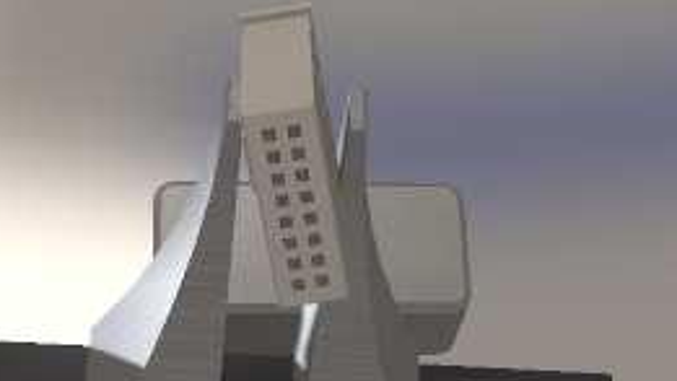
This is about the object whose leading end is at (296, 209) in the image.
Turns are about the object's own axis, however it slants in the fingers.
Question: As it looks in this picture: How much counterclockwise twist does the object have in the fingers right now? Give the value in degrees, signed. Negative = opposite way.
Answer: +14.3

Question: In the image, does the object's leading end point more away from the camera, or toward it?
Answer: toward

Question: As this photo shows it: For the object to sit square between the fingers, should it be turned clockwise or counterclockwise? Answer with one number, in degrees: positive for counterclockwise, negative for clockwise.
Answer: -14.3
